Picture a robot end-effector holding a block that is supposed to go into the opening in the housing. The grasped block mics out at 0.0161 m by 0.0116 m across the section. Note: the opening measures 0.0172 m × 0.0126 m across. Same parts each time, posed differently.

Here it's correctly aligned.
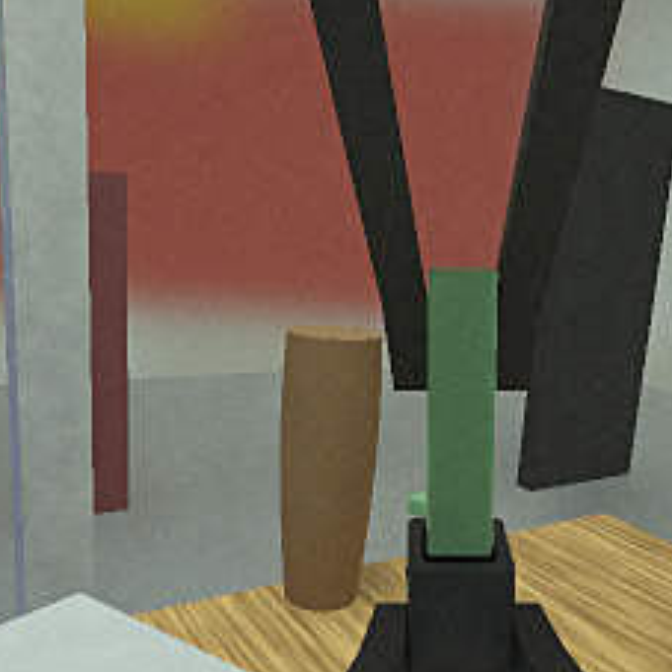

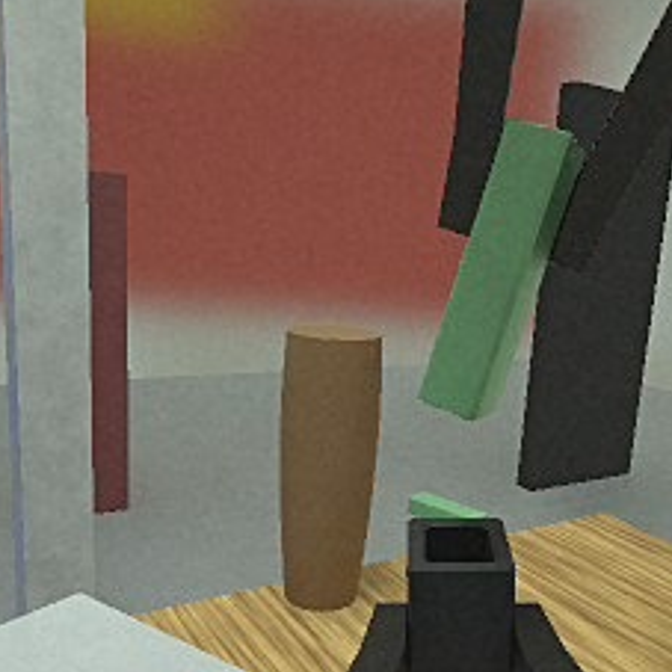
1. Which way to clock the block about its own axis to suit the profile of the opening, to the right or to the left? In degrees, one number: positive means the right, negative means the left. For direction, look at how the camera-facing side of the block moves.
22.0

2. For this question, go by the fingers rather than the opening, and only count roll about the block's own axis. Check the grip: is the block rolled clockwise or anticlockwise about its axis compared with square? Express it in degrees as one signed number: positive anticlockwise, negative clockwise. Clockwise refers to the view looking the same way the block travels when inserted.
-14.9

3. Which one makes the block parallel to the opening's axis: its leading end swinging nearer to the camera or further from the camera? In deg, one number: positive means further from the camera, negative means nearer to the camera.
2.2

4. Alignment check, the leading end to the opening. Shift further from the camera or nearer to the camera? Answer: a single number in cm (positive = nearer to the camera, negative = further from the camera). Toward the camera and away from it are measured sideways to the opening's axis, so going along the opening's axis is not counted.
0.4

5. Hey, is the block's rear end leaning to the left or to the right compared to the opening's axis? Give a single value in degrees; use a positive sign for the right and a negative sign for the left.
17.5

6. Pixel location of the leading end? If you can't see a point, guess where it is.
x=457, y=406

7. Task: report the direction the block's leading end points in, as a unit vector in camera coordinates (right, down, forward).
[-0.30, 0.93, 0.20]

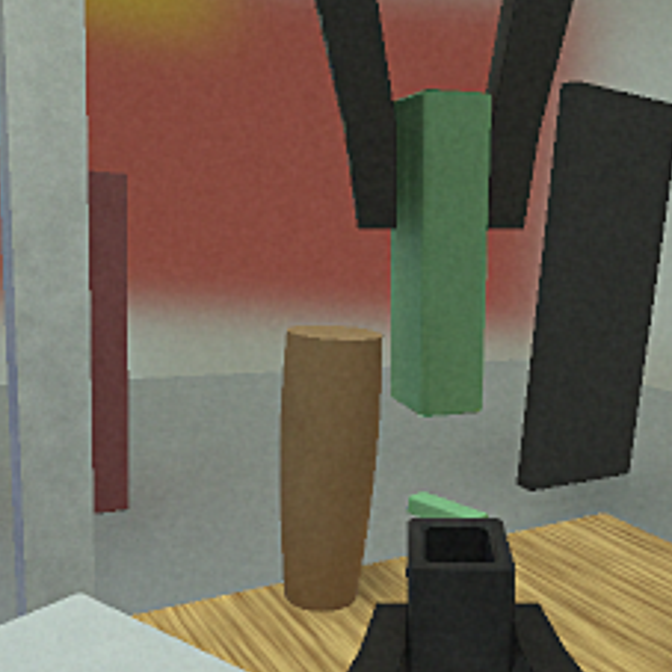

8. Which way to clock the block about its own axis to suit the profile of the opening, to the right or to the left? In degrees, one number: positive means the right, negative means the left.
-22.1

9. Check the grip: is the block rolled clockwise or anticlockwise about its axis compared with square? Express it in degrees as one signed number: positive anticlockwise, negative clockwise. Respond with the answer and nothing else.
15.8

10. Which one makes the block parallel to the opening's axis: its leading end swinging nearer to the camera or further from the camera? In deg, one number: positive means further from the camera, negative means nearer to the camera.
-0.5

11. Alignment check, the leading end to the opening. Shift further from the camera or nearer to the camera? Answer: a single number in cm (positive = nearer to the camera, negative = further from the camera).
-0.5

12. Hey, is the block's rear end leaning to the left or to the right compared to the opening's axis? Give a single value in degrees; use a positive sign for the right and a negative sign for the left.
0.6

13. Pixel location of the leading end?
x=434, y=404

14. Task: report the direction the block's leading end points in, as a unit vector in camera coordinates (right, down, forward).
[-0.01, 0.97, 0.24]

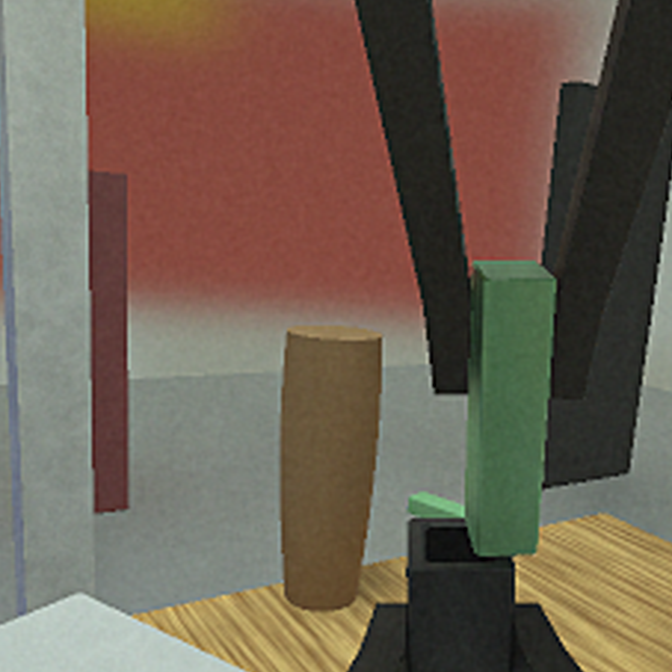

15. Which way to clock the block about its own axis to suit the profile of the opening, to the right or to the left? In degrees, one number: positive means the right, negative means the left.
-4.6

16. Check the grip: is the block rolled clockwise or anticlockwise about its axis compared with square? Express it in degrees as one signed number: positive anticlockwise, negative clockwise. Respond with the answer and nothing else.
9.0

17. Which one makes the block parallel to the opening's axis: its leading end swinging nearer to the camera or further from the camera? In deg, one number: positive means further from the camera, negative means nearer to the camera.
-7.8

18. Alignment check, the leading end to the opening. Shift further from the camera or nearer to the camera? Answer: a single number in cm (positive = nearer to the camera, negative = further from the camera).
0.1

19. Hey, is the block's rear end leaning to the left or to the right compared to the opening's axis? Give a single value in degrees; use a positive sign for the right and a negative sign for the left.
1.0

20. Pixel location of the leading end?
x=499, y=534

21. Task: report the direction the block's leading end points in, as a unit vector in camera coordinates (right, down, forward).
[0.00, 0.93, 0.36]

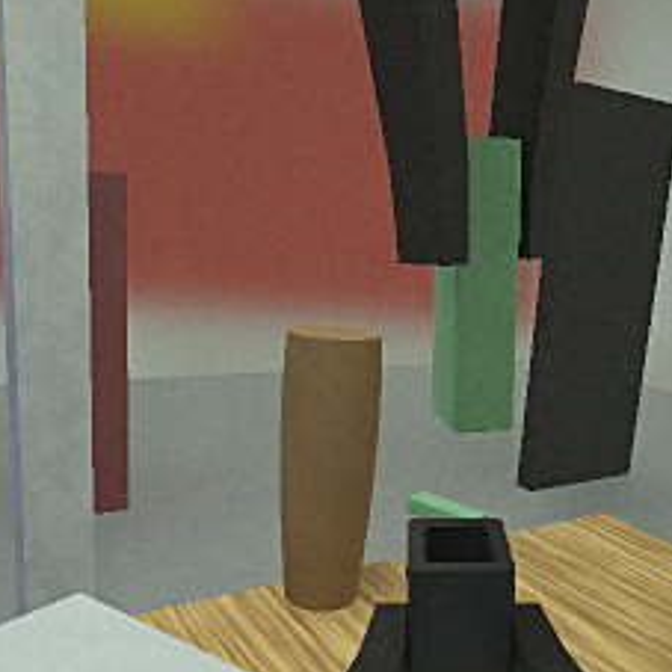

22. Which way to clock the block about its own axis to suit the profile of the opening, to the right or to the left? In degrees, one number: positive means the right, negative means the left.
-14.2

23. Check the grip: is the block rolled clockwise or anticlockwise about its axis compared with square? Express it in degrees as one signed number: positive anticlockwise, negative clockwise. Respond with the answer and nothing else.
-31.4

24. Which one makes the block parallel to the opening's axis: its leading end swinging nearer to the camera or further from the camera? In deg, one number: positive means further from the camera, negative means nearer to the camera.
0.4

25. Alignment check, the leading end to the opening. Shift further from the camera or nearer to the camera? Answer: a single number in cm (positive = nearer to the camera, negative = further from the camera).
0.6

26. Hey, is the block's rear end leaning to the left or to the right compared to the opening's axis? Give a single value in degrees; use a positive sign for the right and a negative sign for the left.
0.1

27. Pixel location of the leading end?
x=471, y=421

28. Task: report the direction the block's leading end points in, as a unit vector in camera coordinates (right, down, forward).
[0.00, 0.98, 0.22]

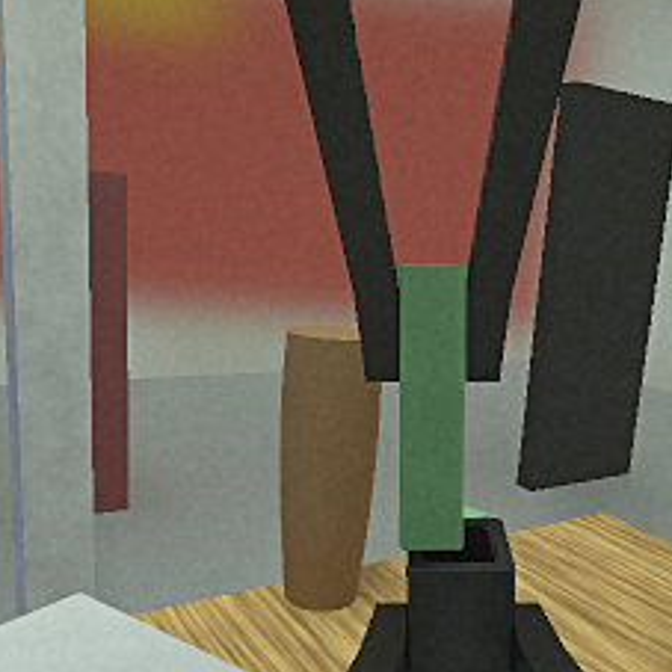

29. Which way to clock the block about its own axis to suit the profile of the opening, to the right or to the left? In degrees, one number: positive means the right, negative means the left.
0.0

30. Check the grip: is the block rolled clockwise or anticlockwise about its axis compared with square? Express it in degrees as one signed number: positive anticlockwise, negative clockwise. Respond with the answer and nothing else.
0.0

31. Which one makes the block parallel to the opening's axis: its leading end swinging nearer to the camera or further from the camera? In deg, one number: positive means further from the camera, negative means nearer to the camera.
6.0

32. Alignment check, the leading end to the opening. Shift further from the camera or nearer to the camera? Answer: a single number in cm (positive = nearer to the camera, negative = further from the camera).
-0.1

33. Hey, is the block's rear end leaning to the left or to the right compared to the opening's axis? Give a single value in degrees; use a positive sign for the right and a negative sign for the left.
0.2

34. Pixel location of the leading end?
x=430, y=537

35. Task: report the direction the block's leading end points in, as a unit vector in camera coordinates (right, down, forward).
[0.00, 0.99, 0.12]

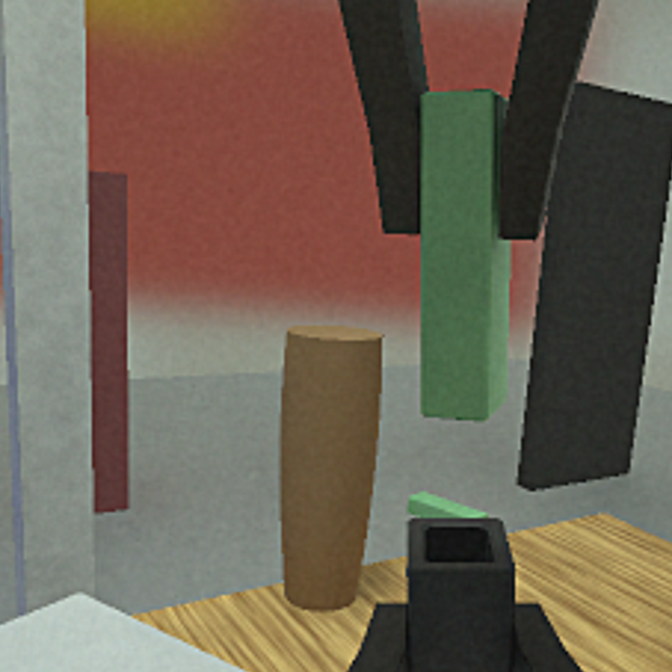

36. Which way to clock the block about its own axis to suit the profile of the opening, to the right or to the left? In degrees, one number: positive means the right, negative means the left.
19.0

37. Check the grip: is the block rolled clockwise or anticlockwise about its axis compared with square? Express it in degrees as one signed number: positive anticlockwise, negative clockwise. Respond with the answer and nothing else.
-4.9

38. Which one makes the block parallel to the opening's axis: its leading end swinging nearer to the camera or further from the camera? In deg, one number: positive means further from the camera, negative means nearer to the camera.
0.0

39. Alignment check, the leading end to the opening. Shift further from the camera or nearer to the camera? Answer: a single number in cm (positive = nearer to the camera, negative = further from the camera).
-0.6

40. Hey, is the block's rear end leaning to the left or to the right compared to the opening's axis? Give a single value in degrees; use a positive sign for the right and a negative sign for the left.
0.0

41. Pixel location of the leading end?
x=465, y=408

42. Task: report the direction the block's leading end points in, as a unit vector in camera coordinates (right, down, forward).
[0.00, 0.97, 0.23]

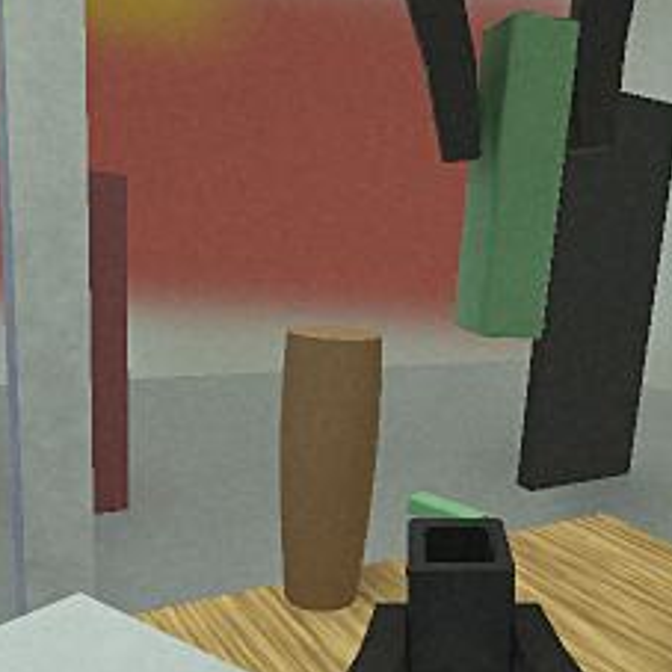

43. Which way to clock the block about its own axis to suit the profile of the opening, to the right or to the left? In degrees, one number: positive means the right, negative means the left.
-15.1

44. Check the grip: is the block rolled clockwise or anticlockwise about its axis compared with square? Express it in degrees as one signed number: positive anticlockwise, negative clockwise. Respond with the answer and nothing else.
15.1

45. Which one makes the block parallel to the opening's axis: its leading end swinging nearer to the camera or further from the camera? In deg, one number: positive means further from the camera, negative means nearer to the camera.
1.0

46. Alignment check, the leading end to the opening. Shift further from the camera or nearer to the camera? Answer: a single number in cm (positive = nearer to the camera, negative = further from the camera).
0.2

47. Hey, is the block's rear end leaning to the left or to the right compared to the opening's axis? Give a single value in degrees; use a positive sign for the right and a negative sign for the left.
5.1

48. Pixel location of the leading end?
x=495, y=331

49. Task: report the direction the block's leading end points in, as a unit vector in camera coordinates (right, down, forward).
[-0.09, 0.97, 0.22]
